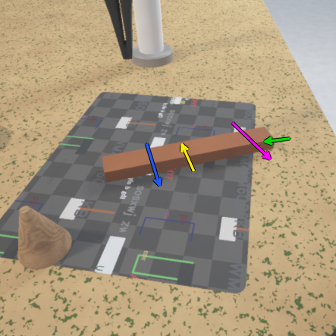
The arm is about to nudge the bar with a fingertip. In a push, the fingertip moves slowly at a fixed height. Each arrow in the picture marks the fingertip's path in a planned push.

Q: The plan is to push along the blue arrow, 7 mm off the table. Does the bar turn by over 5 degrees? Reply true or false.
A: true
